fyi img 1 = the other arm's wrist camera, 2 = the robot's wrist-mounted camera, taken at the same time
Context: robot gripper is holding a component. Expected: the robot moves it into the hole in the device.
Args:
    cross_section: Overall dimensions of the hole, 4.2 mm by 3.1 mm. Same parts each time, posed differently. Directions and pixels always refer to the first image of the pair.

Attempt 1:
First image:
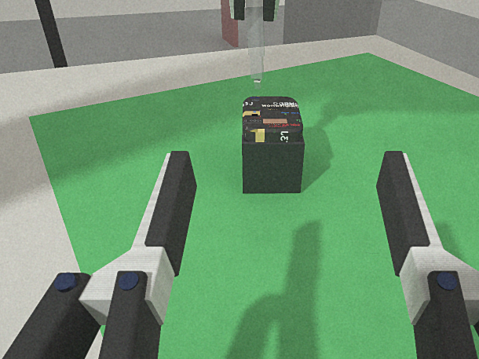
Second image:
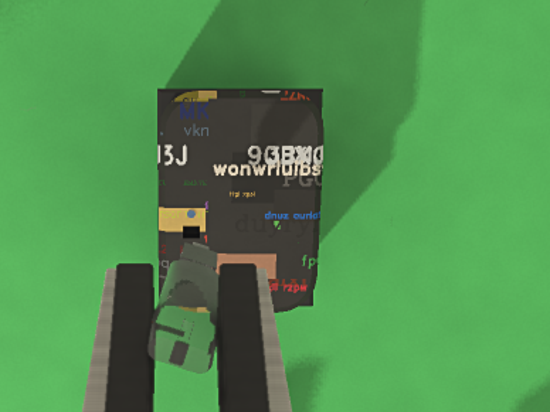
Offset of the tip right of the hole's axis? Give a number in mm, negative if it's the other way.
1.9
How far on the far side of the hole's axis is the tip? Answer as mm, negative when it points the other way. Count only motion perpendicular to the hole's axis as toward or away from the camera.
-0.8

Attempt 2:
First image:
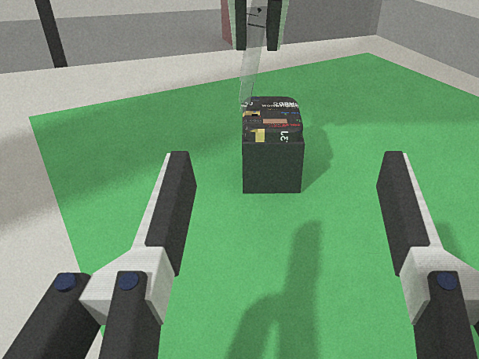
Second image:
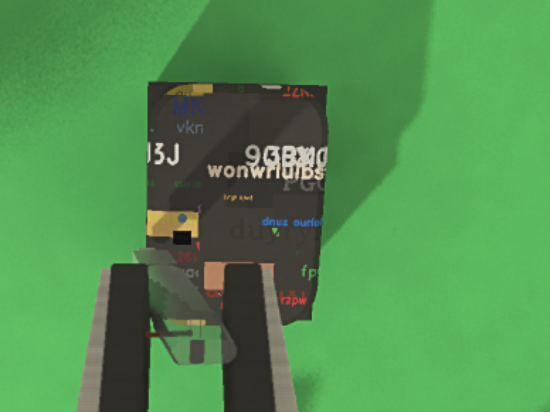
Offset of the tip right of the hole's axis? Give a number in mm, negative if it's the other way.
-7.9
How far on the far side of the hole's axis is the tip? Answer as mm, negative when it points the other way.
-3.1

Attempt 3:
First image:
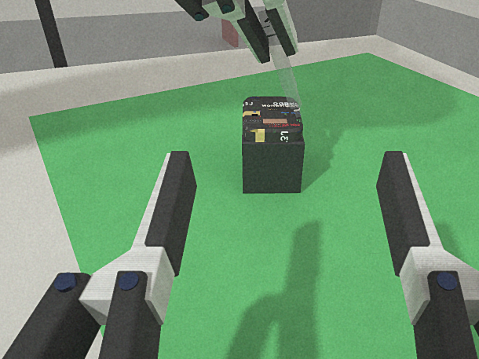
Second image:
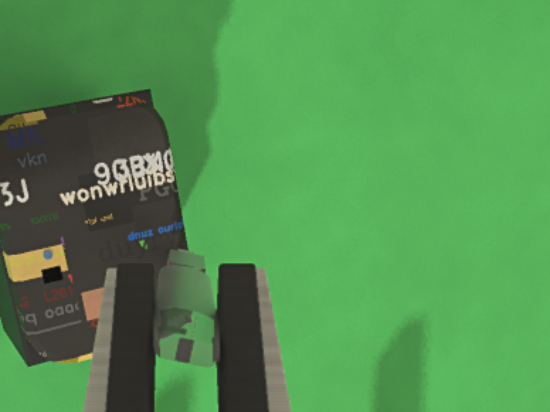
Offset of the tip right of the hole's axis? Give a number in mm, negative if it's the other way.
29.5
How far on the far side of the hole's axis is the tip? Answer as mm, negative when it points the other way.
-0.3
